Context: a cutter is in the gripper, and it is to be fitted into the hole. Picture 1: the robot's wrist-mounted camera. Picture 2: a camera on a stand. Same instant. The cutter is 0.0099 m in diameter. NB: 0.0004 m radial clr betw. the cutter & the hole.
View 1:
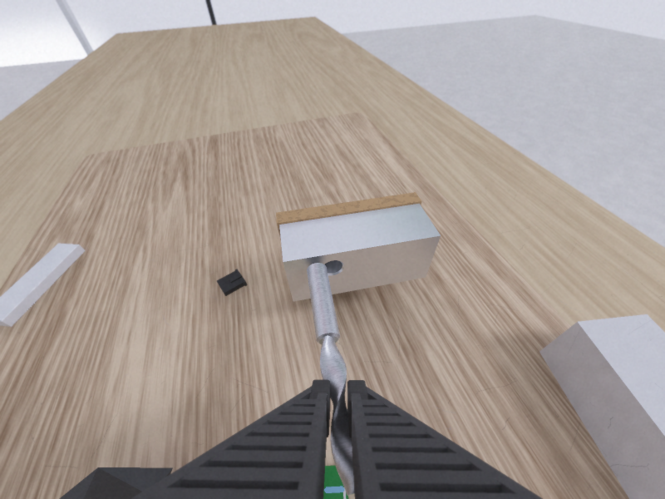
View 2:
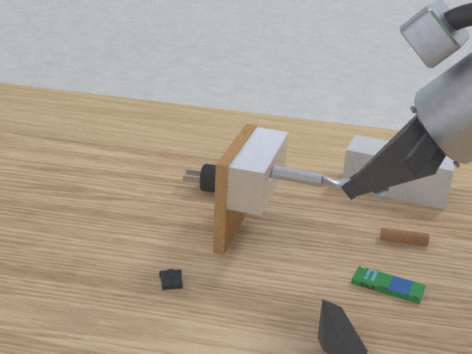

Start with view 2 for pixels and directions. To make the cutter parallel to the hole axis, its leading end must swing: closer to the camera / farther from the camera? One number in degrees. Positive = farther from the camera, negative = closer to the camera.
-1
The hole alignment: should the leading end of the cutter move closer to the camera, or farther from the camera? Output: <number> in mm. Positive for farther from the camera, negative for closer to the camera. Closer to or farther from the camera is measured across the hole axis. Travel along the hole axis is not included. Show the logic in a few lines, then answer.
View 2: leading end at (272, 171), hole at (271, 173)
View 1: leading end at (316, 267), hole at (332, 268)
Let g be the gap along the axis, d the offset away from view 2's camera, and s the offset downward in view 2
s ≈ -1.2 mm
In view 2 it looks 0.7 mm out along the axis: 0.98 g + 0.18 d = 0.7
In view 1 it looks -8.0 mm across the axis (right is positive): 0.83 d - 0.56 s = -8.0
Solving: g = 2.6 mm, d = -10.4 mm
Answer: +10.4
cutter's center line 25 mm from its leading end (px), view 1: (323, 311)
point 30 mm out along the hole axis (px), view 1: (345, 318)
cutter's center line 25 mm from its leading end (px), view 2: (304, 177)
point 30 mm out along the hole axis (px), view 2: (309, 179)
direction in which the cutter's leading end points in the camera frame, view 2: [-0.95, -0.18, 0.25]
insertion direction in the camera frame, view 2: [-0.96, -0.17, 0.23]
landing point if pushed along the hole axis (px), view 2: (269, 171)
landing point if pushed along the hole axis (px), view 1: (315, 263)
